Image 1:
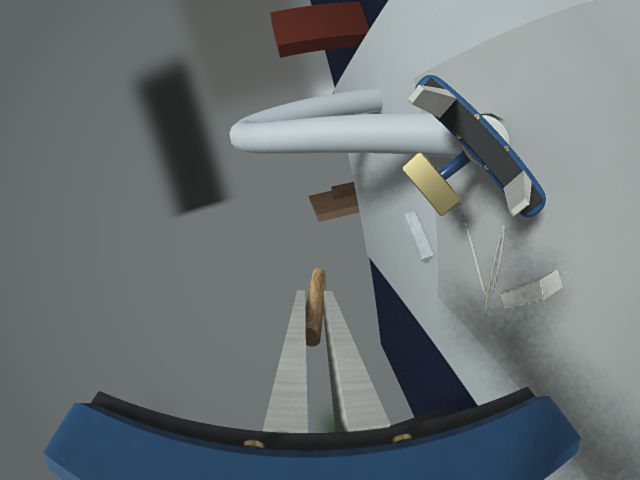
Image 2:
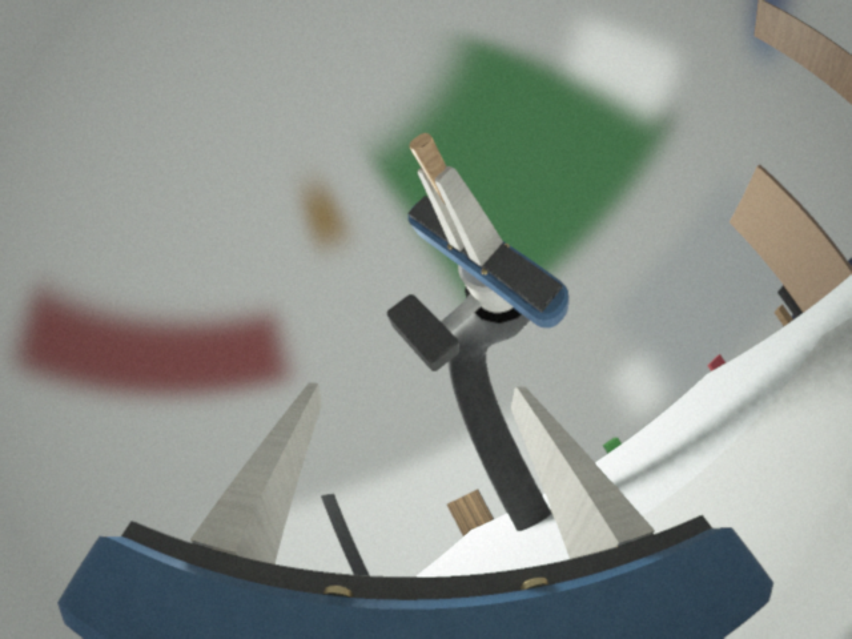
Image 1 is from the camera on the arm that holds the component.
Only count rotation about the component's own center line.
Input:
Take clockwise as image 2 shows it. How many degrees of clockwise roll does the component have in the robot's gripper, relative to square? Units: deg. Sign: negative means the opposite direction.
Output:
15
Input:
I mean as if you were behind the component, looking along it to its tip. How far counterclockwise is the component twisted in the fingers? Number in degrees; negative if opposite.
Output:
15
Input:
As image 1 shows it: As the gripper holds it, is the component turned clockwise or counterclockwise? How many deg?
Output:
15° counterclockwise
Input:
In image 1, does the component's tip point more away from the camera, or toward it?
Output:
Away
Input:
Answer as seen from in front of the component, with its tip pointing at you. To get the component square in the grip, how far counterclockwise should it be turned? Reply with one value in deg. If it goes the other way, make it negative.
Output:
15
